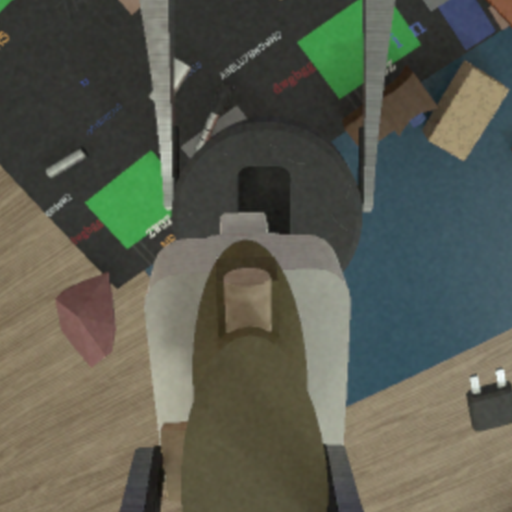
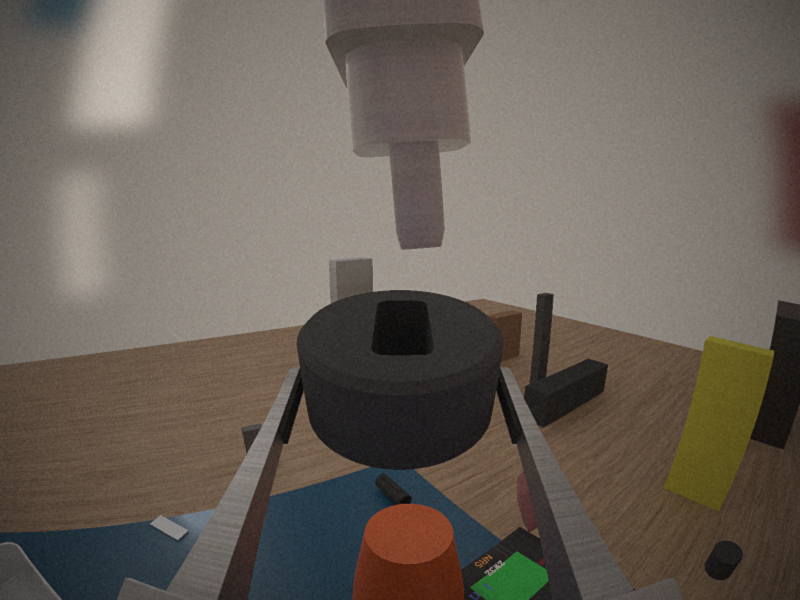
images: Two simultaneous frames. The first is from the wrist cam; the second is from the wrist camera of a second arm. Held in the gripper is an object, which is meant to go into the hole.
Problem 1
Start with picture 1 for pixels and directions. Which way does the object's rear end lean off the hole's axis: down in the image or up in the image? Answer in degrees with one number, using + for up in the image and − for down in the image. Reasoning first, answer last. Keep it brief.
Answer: Tip at (244, 259)
50 mm back along its center line: (249, 361)
If it were straight, that would be at (226, 334)
The difference has a component of 27.8 px down in the image
At about 4.96 px/mm, that's 27.8 / 4.96 = 5.6 mm
Its rear end leans asin(5.6 / 50) = 6° that way, so its tip points up in the image
So: -6
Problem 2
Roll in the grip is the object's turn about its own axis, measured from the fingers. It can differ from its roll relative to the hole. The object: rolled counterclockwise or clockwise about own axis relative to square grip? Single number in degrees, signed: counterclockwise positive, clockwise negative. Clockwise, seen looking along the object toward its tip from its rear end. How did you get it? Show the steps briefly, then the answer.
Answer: Across its tip, its midline runs from (226, 260) to (263, 258)
Square in the fingers, that would run from (226, 259) to (263, 259)
So it's rolled about 1° counterclockwise
So: 1
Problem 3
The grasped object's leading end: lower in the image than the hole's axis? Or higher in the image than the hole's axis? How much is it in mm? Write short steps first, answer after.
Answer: Tip at (244, 259), hole at (263, 222)
Gap along the axis ≈ 20.9 mm
Pushed straight in, it lands at (249, 238)
Its miss has a component of 17.1 px down in the image
Scale that way ≈ 3.48 px/mm
Offset = 17.1 / 3.48 = 4.9 mm
So: lower, 4.9 mm
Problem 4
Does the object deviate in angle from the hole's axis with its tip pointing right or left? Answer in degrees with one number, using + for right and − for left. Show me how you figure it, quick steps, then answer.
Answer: Tip at (244, 259)
50 mm back along its center line: (249, 361)
If it were straight, that would be at (226, 334)
The difference has a component of 22.7 px right
At about 5.39 px/mm, that's 22.7 / 5.39 = 4.2 mm
Its rear end leans asin(4.2 / 50) = 5° that way, so its tip points left
So: -5
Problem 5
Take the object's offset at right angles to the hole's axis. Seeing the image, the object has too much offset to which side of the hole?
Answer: The left
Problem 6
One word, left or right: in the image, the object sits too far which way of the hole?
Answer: left
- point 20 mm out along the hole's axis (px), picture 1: (260, 239)
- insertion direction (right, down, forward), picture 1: [0.09, -0.35, 0.93]
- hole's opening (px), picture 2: (402, 324)
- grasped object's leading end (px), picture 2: (418, 241)
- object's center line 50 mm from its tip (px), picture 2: (401, 51)
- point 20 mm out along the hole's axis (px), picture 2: (402, 250)
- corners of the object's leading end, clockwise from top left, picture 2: (399, 237), (431, 234), (442, 246), (401, 250)
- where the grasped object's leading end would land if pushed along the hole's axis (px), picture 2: (416, 316)
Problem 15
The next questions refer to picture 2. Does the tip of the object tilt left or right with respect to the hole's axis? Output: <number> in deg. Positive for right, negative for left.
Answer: 5
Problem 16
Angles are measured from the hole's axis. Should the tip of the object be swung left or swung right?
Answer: It should be swung left.
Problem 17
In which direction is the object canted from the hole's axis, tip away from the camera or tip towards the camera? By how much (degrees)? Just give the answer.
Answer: towards, 6°
